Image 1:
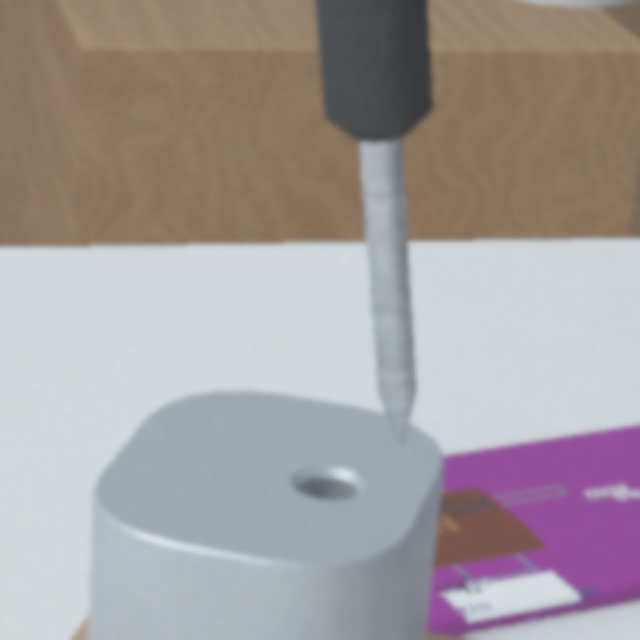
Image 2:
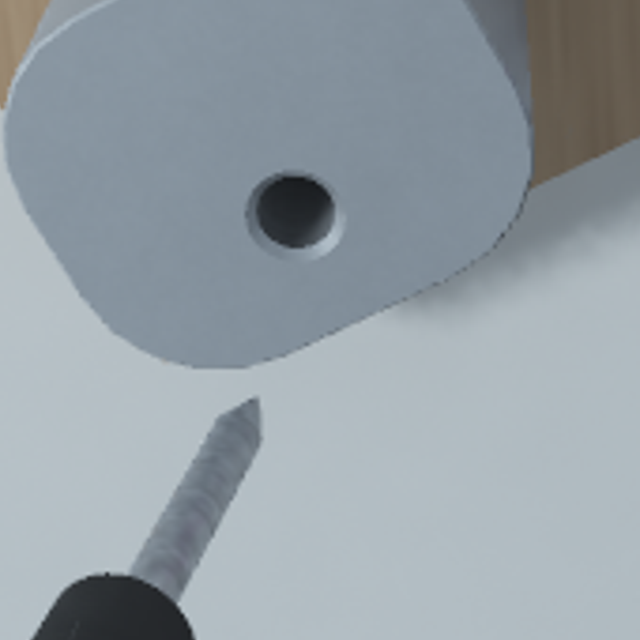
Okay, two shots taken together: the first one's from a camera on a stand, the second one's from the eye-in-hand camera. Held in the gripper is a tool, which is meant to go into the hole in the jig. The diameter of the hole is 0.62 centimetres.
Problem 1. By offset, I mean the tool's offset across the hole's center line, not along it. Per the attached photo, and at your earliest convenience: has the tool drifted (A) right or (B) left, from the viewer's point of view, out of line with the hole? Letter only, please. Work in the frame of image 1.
A

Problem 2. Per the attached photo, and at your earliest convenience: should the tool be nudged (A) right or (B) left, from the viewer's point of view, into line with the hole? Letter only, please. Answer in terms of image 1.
B

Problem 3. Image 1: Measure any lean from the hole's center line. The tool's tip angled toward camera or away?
away

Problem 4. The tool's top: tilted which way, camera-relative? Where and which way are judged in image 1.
Toward the camera.

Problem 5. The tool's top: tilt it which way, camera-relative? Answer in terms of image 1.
Away from the camera.

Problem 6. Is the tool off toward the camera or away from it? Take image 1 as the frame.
toward

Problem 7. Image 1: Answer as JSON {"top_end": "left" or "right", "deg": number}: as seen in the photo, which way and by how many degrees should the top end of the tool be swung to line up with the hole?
{"top_end": "right", "deg": 8}
